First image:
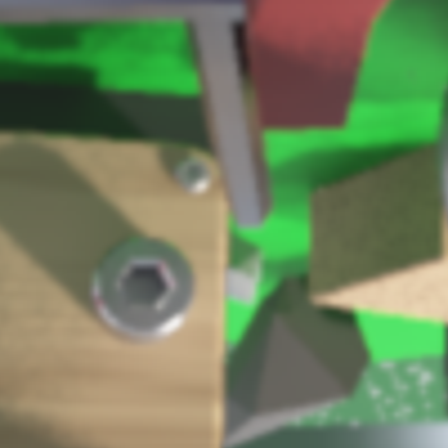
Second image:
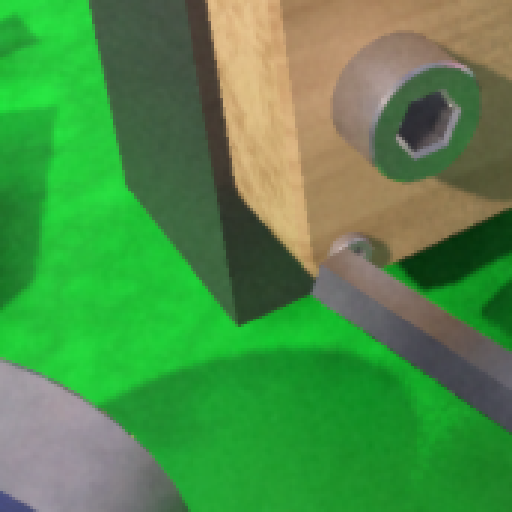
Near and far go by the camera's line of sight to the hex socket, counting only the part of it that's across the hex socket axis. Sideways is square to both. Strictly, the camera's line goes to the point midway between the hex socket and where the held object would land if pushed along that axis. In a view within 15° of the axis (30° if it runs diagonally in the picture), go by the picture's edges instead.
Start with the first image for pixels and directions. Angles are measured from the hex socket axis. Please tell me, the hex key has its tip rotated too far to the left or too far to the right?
Too far to the right.
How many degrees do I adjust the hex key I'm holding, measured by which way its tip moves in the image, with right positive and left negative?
-10.9°
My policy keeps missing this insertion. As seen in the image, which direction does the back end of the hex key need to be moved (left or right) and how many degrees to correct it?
Right, 10.9 degrees
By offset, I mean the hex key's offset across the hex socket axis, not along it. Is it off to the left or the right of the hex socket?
right
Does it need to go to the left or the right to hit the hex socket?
left
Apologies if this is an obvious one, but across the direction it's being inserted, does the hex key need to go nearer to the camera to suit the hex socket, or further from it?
nearer
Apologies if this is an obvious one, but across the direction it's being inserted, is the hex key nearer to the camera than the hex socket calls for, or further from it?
further
